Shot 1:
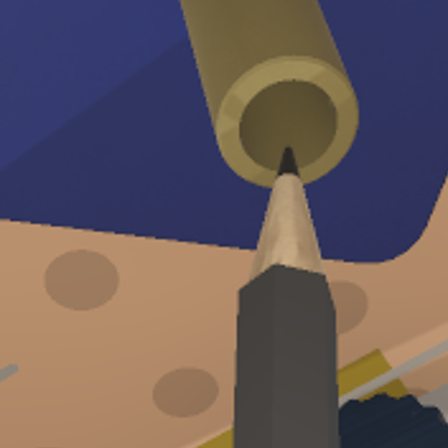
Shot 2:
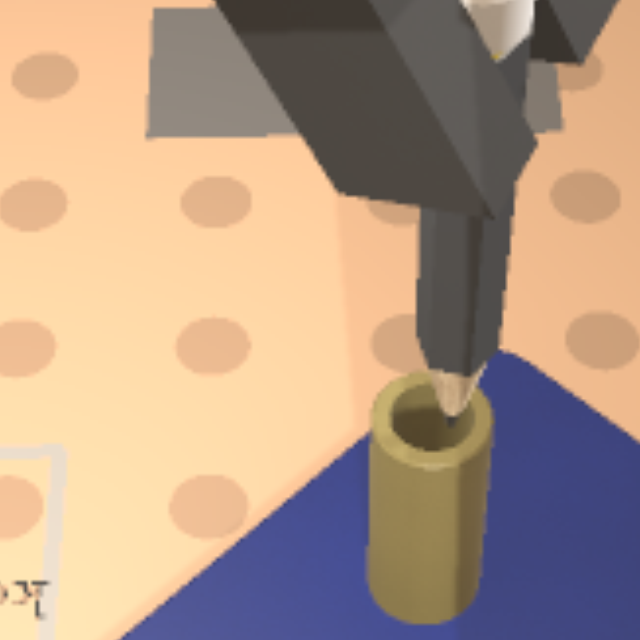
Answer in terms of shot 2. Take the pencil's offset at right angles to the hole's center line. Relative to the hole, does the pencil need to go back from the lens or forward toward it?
Back from the lens, 1.2 mm.

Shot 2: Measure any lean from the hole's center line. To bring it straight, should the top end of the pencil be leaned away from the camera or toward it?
Lean it 12 degrees away from the camera.

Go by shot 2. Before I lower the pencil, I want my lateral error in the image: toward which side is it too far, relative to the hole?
The right.

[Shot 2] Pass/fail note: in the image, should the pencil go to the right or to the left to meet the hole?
To the left

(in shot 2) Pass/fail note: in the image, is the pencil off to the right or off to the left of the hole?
Off to the right
